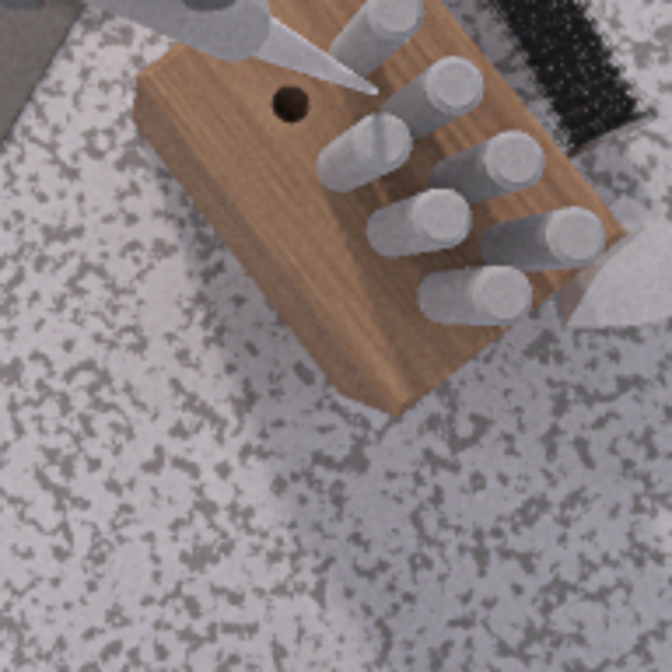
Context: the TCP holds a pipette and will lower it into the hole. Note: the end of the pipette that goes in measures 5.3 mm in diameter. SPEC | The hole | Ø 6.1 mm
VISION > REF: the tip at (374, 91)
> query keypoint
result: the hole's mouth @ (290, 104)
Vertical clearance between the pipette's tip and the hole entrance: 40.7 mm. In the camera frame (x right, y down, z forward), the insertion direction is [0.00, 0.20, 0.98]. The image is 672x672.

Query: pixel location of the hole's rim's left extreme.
(271, 104)
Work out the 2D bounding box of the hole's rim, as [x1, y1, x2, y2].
[271, 84, 310, 123]
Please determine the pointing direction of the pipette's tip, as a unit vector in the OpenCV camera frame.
[0.40, 0.18, 0.90]
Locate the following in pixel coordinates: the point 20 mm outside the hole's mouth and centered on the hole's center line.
(305, 87)
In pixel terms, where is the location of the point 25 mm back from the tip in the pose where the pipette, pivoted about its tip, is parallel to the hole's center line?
(408, 62)
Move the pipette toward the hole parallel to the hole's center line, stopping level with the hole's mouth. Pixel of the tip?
(332, 125)
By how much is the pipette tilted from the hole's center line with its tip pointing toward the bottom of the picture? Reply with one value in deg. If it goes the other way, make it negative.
0
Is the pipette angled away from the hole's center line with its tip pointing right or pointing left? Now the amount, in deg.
right, 23°
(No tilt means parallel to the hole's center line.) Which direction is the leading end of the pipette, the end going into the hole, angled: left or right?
right
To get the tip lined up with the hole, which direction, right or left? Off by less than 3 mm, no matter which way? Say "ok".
left
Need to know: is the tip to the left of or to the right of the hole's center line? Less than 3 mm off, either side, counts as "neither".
right
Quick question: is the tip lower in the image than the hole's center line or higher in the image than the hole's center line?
lower
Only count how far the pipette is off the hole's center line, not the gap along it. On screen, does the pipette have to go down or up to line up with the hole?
Up
